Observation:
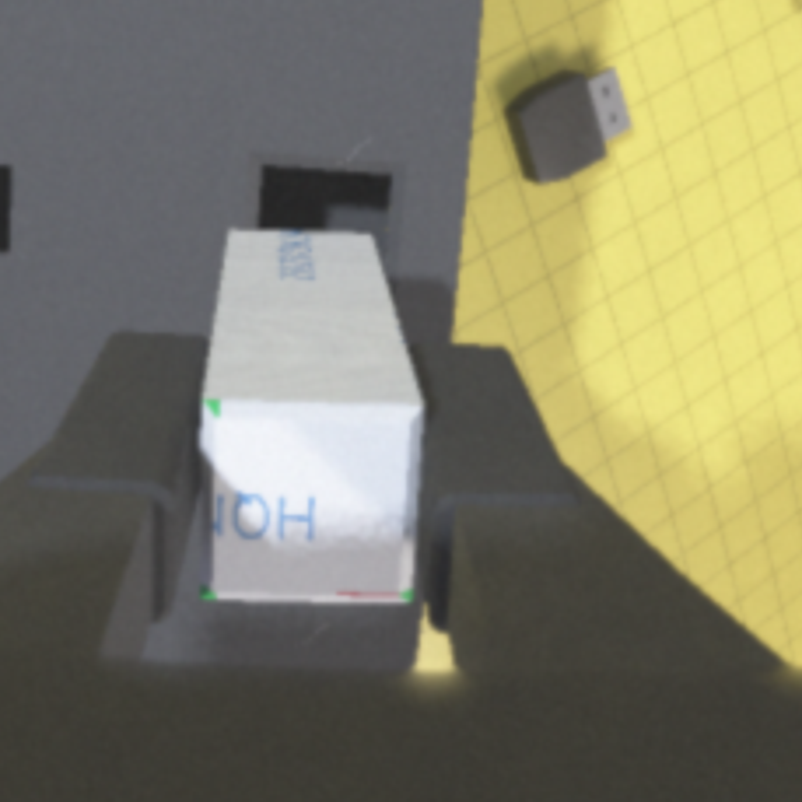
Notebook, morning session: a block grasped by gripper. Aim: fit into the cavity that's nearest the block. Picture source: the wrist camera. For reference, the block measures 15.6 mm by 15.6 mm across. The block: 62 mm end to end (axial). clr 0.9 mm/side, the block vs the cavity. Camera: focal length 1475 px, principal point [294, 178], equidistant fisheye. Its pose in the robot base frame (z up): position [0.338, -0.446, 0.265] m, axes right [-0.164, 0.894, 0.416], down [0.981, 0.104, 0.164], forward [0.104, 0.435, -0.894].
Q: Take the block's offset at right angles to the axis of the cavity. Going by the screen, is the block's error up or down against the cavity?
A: The error is down on the screen.

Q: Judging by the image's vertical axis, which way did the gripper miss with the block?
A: Down

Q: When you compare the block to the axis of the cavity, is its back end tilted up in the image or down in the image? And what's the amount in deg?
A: down, 1 degree

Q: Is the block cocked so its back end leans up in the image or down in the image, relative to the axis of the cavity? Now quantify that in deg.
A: down, 1 degree

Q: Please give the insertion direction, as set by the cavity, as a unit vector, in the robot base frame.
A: [-0.04, 0.43, -0.90]

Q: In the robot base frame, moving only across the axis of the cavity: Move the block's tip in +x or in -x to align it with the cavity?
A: -x

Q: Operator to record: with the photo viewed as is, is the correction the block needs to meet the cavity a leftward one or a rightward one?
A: Rightward

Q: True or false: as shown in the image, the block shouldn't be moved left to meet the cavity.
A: True

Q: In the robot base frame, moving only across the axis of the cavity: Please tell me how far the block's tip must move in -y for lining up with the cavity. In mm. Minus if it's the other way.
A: -2

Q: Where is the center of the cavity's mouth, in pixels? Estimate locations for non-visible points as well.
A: [322, 235]

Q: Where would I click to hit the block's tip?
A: [297, 298]

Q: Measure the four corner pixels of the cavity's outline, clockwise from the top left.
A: [261, 165], [393, 175], [381, 303], [252, 293]

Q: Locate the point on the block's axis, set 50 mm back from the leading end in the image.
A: [306, 454]

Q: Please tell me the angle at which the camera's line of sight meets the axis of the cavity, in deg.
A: 11 degrees

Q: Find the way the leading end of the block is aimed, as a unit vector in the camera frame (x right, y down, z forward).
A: [-0.01, -0.17, 0.99]

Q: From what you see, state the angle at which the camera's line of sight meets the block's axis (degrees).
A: 14 degrees

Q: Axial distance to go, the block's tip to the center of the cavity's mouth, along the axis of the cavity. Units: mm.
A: Hard to tell when looking along the axis: about 26 to 46 mm. A look from the side would settle it.

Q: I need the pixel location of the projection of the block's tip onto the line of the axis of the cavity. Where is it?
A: [321, 287]

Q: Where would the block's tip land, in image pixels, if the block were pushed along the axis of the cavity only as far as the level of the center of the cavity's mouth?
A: [302, 244]
